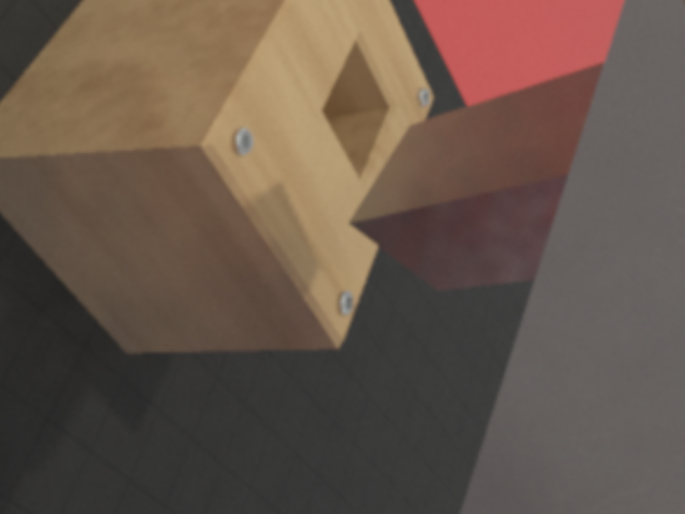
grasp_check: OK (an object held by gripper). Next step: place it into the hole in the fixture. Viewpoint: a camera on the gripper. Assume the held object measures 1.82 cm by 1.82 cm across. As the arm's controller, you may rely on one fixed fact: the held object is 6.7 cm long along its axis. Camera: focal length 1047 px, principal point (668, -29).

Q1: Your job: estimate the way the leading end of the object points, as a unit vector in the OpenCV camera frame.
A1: [-0.69, 0.27, 0.68]
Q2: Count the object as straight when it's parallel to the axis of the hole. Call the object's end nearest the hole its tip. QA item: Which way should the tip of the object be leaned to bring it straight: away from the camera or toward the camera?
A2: The tip should be leaned 34.1° toward the camera.
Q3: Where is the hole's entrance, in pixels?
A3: (362, 108)
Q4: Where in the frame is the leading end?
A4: (422, 207)
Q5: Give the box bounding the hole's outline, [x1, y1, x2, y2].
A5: [325, 37, 394, 180]
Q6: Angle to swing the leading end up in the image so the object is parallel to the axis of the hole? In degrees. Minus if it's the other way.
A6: +6.9
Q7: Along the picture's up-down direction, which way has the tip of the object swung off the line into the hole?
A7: Downward
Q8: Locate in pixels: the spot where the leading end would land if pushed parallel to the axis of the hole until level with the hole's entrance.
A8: (279, 213)
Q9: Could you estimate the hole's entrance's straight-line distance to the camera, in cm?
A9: 20.8 cm
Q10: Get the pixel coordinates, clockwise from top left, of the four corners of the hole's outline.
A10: (360, 37), (394, 107), (364, 180), (325, 110)
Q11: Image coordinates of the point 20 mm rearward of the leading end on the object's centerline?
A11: (495, 190)
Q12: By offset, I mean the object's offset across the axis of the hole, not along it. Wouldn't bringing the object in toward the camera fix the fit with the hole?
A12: No
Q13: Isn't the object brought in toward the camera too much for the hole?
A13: Yes
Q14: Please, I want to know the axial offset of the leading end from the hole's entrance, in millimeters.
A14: 25
